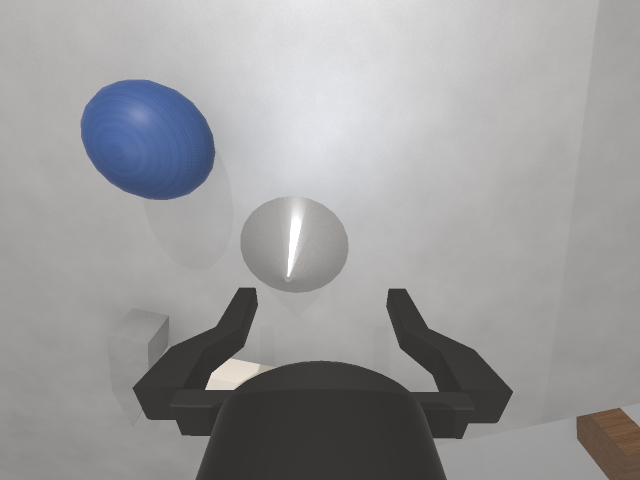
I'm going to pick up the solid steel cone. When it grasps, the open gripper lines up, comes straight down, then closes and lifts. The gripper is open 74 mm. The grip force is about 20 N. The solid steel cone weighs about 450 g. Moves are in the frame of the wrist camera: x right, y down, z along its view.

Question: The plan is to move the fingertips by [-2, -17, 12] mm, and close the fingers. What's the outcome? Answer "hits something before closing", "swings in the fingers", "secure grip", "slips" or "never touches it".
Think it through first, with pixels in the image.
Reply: Open fingertips: [258, 265] and [378, 266]
Their height above the table: 23 mm
Way in: clear.
The fingers overlap it by 14 mm from their tips.
They meet a corner or a slope.
That's too steep for friction to hold.
Answer: slips

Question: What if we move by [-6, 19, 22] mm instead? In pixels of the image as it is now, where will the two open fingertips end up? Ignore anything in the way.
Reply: [256, 318] and [369, 319]

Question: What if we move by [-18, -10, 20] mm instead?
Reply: [237, 274] and [351, 275]

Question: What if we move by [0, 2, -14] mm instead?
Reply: [250, 307] and [394, 308]

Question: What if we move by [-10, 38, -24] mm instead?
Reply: [224, 387] and [379, 388]
